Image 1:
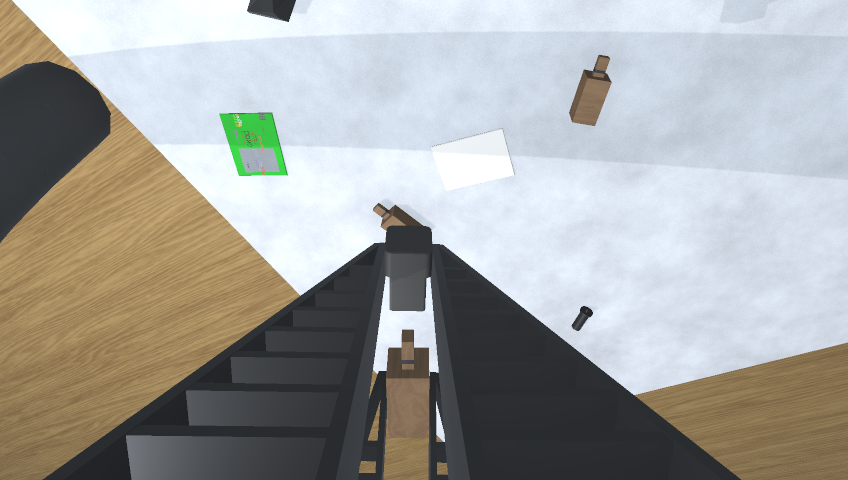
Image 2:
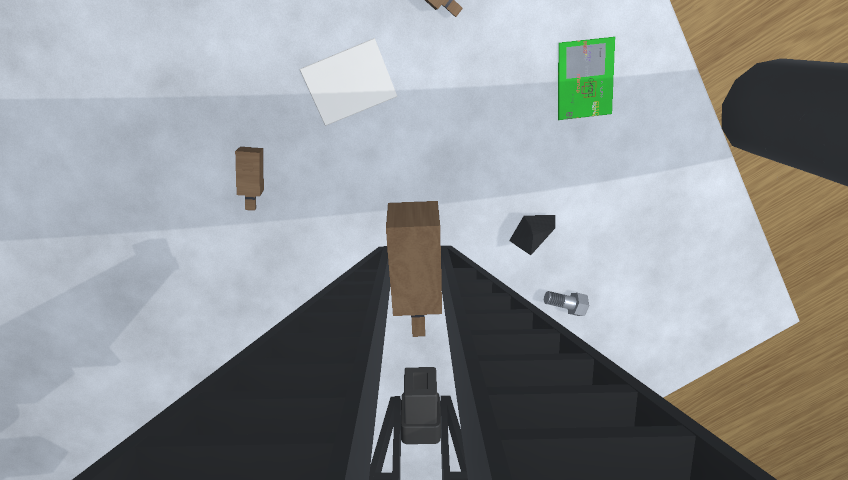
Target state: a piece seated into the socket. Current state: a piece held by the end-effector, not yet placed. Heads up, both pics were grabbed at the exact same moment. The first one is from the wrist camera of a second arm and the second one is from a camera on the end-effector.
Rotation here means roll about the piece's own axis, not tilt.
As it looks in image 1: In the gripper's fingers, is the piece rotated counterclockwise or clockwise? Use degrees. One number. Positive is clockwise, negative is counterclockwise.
0
